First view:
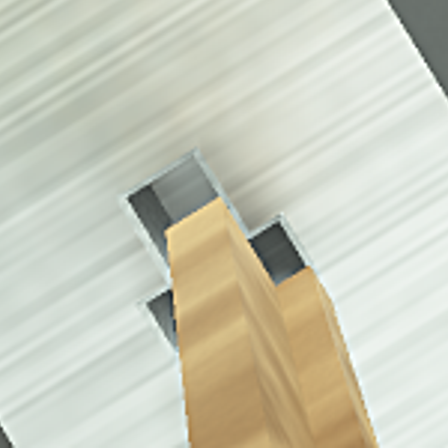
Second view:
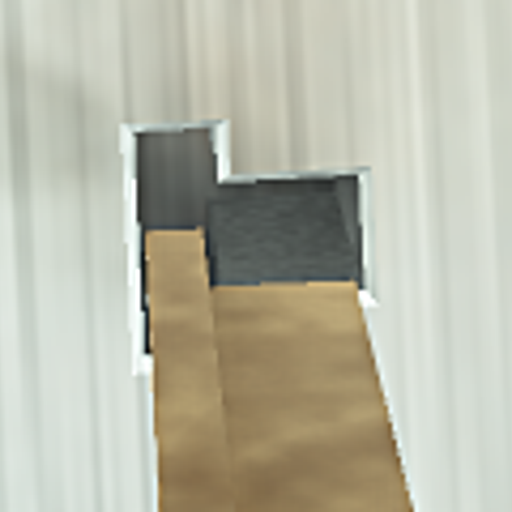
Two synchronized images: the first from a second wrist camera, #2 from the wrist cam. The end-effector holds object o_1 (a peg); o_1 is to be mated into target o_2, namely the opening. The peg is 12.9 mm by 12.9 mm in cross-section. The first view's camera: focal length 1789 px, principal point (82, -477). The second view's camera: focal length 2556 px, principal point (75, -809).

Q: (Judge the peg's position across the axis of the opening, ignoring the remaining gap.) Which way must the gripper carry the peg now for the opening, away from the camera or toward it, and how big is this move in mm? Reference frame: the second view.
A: Toward the camera, 2.0 mm.
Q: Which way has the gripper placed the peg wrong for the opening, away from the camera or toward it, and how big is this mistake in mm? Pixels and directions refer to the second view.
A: Away from the camera, 2.0 mm.
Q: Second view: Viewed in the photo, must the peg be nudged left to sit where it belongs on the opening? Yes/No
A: No
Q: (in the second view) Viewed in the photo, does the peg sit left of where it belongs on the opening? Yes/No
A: Yes
